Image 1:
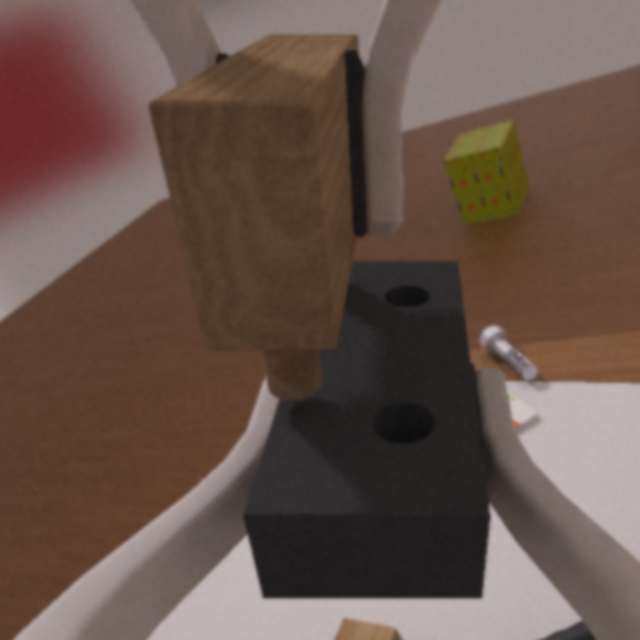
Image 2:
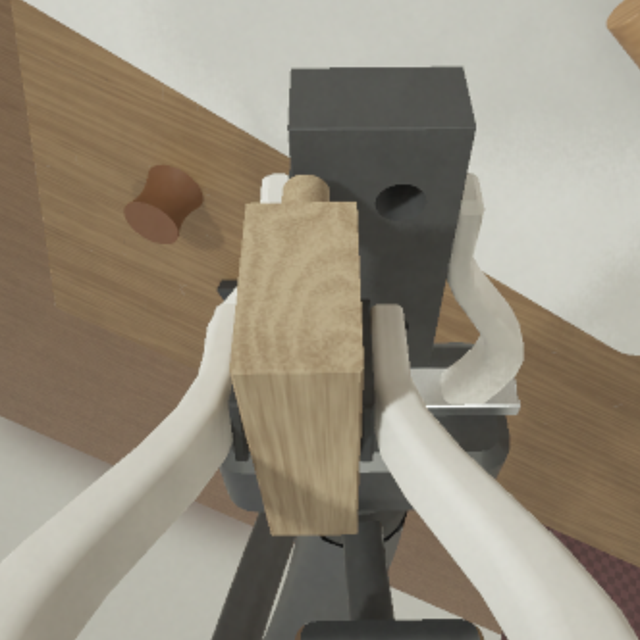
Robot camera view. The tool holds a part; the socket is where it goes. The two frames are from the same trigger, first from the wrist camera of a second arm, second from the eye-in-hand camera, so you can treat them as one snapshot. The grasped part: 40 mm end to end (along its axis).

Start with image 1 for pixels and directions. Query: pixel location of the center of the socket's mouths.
(405, 349)
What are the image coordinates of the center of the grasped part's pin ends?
(313, 321)
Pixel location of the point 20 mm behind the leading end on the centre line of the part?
(300, 206)
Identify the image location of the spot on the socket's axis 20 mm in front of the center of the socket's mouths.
(404, 233)
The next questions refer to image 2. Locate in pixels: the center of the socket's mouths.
(393, 272)
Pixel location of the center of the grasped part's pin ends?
(310, 263)
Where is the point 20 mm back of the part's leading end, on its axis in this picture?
(309, 355)
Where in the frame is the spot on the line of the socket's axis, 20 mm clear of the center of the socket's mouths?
(401, 361)
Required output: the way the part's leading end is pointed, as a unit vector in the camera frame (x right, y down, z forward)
[-0.01, -0.78, 0.62]
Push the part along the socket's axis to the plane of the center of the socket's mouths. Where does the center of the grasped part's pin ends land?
(310, 255)
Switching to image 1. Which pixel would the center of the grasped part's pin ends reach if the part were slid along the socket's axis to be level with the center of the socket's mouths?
(314, 332)
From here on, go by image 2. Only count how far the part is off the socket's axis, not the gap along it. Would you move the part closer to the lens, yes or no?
No
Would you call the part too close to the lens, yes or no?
Yes
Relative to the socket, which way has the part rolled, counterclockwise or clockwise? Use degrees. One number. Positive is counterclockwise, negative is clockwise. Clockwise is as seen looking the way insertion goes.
0.4
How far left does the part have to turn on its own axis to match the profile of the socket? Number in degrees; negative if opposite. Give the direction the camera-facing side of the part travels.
-0.4
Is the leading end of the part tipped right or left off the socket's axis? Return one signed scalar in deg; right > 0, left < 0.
0.0
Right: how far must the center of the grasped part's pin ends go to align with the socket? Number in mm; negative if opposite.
15.5
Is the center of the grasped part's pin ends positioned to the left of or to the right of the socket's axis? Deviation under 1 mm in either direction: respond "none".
left
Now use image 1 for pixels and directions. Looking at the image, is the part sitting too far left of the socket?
Yes
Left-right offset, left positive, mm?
15.0 mm
